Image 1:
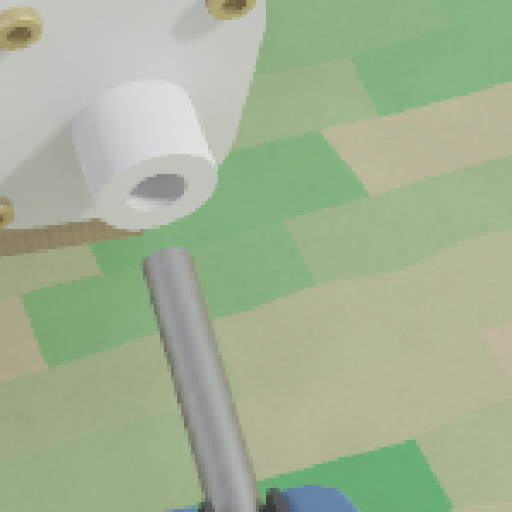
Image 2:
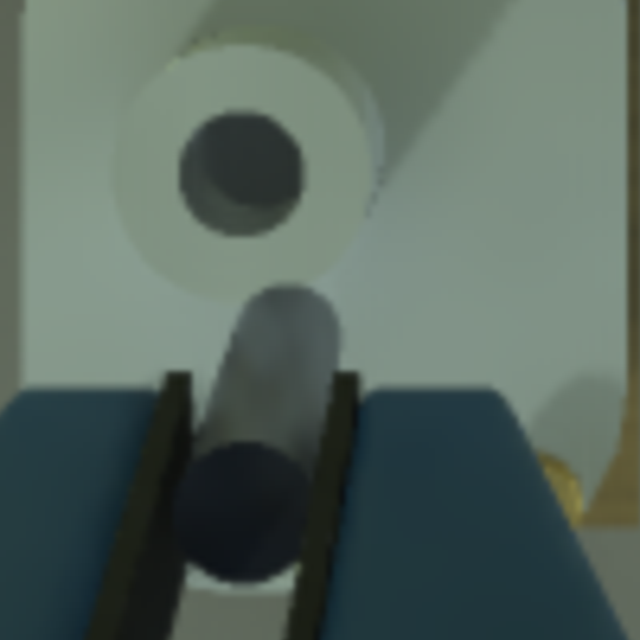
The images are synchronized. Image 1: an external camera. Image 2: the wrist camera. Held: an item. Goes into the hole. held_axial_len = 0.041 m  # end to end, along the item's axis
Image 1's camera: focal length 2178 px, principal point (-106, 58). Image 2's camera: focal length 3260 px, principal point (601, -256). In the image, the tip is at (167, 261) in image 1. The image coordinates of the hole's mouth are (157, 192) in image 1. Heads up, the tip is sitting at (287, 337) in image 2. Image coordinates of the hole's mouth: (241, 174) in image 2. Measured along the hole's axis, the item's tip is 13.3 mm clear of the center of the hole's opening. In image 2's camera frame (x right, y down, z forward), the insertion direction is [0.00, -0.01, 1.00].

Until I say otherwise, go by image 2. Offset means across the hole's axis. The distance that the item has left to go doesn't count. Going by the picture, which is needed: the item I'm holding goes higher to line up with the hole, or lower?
higher
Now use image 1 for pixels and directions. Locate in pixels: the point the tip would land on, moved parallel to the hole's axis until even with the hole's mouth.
(132, 163)
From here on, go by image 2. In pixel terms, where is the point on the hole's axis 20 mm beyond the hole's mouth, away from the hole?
(196, 234)
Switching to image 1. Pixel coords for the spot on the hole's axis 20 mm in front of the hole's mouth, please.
(210, 340)
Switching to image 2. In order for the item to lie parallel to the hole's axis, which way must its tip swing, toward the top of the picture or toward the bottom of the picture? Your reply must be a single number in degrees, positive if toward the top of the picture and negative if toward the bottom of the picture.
1.8
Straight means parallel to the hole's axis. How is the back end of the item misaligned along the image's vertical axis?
Tilted up
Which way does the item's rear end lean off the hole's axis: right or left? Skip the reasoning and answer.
right
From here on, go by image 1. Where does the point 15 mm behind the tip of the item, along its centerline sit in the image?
(201, 384)
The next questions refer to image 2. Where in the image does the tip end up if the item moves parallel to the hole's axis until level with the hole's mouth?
(311, 290)
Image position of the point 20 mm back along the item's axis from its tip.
(269, 411)
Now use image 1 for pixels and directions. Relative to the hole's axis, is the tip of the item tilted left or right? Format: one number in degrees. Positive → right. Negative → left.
3.6
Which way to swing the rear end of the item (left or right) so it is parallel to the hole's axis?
right
